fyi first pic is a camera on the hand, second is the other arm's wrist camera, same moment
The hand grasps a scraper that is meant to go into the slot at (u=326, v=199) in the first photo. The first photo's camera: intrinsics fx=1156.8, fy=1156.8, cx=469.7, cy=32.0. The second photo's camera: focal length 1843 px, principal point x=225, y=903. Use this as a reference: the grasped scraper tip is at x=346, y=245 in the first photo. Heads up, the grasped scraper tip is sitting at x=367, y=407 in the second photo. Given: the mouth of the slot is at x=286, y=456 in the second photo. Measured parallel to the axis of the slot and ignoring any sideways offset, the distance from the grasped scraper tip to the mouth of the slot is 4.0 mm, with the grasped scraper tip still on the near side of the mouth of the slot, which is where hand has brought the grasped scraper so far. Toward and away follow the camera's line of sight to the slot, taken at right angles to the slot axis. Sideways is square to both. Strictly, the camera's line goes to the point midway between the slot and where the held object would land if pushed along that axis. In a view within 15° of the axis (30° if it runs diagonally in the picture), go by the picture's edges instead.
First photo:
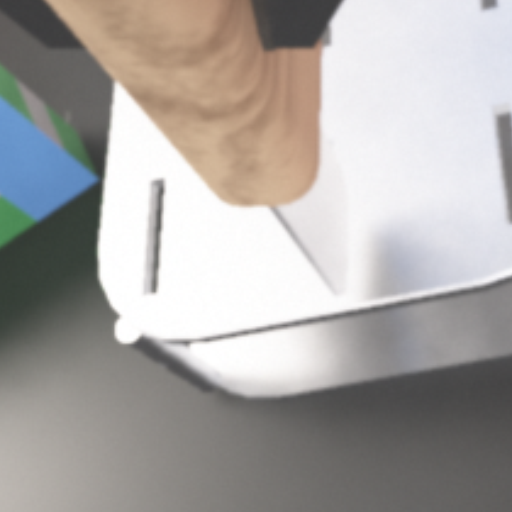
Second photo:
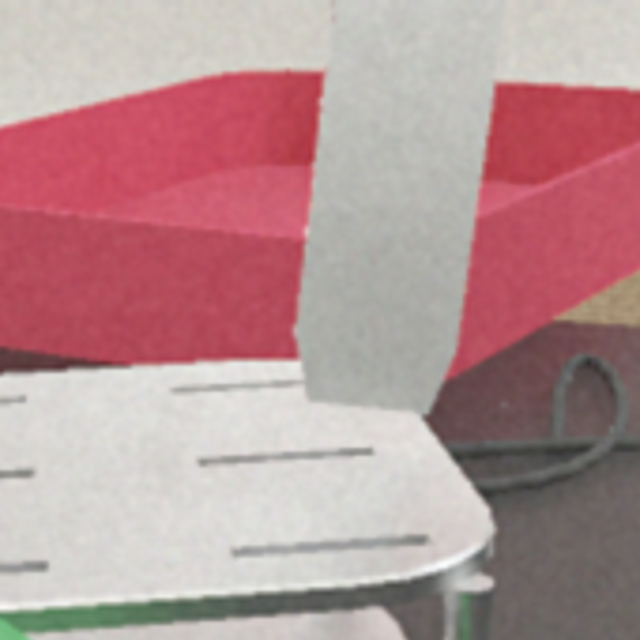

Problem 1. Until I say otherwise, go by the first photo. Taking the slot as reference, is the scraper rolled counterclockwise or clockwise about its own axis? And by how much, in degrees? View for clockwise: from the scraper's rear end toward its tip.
5 degrees clockwise
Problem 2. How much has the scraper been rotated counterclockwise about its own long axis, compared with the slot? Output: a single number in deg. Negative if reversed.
-5
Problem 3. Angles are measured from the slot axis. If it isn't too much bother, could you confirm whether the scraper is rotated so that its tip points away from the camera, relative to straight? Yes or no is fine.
Yes
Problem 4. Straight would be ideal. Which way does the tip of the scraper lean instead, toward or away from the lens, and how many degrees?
Away from the lens, 13°
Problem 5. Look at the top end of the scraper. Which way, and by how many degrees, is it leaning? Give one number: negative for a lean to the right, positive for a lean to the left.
-3°
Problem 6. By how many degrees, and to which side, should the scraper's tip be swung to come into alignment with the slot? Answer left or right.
3 degrees, right
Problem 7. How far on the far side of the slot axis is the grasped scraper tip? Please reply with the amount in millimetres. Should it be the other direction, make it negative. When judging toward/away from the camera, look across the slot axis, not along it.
-11.7
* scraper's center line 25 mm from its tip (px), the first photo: x=318, y=197
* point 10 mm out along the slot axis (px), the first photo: x=304, y=173
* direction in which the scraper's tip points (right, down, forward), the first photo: [0.06, 0.43, 0.90]
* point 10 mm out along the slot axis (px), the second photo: x=285, y=375
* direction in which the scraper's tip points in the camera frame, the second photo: [-0.11, 0.93, 0.34]
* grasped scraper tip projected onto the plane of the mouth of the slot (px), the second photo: x=366, y=439
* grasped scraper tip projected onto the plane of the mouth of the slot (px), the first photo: x=355, y=254
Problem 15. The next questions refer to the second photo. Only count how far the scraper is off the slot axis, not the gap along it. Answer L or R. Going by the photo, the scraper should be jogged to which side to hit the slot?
L
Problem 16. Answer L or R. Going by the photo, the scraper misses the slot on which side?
R
